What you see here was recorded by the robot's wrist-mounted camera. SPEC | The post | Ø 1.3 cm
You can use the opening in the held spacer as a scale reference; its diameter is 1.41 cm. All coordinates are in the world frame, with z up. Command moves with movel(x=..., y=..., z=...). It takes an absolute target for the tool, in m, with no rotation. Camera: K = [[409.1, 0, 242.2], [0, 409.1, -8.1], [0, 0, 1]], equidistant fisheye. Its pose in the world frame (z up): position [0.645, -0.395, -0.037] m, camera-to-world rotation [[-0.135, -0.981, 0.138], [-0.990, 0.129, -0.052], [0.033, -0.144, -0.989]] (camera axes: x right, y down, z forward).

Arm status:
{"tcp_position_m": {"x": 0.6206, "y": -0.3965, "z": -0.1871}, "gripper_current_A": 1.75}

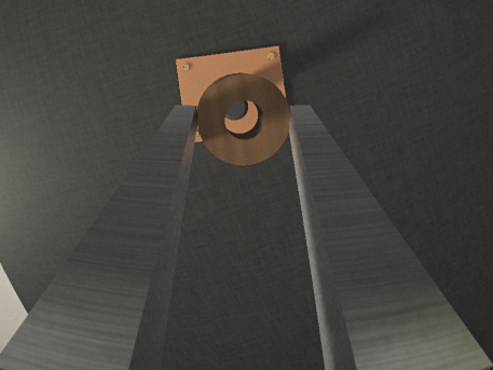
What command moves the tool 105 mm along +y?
movel(x=0.6206, y=-0.2915, z=-0.1871)
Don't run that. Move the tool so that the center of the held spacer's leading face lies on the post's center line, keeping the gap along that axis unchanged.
movel(x=0.6195, y=-0.3948, z=-0.1871)
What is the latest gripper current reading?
1.75 A
